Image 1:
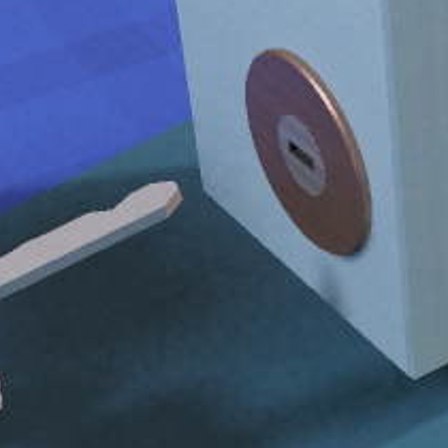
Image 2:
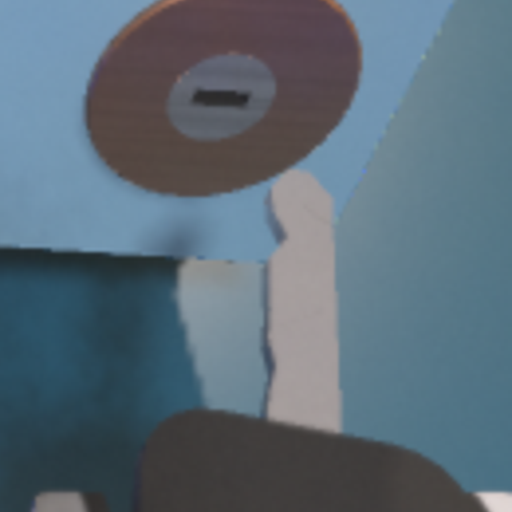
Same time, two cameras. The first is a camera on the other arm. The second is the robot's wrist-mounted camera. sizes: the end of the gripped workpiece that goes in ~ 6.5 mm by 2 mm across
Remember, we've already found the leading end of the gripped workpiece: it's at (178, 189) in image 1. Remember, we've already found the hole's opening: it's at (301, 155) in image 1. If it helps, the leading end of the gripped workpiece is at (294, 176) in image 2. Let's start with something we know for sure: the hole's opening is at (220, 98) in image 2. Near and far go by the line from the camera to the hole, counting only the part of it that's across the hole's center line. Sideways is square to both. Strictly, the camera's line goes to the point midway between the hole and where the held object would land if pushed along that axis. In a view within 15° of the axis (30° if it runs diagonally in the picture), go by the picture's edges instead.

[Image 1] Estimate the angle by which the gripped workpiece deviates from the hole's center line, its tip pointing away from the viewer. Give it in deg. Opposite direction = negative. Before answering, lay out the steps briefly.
If it were straight, the gripped workpiece would be seen about 70° from end-on
It's seen about 85° from end-on
Its back end leans 85 - 70 = 15° away from the viewer, so its tip points toward the viewer
Answer: -15
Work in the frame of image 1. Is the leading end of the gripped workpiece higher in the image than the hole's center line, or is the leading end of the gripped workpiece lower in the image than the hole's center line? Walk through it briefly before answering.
Tip at (178, 189), hole at (301, 155)
Gap along the axis ≈ 20.8 mm
Pushed straight in, it lands at (305, 135)
Its miss has a component of 17.0 px toward the top of the picture
Scale that way ≈ 7.01 px/mm
Offset = 17.0 / 7.01 = 2.4 mm
Answer: higher
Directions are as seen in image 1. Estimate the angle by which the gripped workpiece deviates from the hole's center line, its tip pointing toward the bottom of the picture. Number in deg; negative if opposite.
-3
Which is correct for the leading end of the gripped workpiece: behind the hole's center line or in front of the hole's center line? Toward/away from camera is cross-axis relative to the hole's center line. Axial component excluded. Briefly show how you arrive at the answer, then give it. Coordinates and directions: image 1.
Image 1: tip at (178, 189), hole at (301, 155)
Image 2: tip at (294, 176), hole at (220, 98)
Let g be the gap along the axis, d the offset away from image 1's camera, and s the offset downward in image 1
s ≈ -2.4 mm
In image 1 it looks 17.4 mm out along the axis: 0.92 g + 0.4 d = 17.4
In image 2 it looks 3.9 mm across the axis (right is positive): -1.0 d + 0.08 s = 3.9
Solving: g = 20.7 mm, d = -4.1 mm
Answer: in front
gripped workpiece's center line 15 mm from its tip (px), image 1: (79, 237)
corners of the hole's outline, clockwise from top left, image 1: (288, 138), (313, 159), (315, 172), (290, 151)
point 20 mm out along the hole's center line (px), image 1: (181, 207)
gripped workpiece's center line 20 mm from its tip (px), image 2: (297, 331)
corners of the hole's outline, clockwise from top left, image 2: (195, 88), (251, 92), (245, 107), (189, 104)
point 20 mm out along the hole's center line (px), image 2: (261, 202)
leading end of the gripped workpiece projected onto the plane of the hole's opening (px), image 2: (247, 68)
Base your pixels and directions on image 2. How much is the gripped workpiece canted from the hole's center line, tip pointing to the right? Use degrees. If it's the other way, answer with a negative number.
+15
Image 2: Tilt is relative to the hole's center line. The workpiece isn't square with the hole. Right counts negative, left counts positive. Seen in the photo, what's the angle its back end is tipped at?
15°
